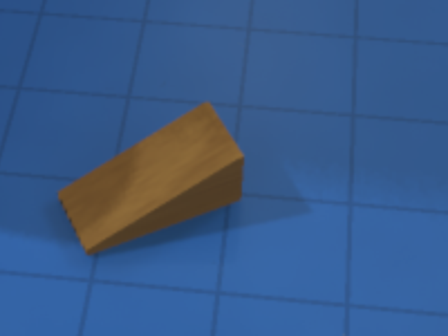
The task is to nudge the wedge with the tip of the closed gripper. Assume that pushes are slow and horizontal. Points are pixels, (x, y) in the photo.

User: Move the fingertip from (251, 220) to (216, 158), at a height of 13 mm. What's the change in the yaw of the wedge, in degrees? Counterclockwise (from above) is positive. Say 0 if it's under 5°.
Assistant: 23
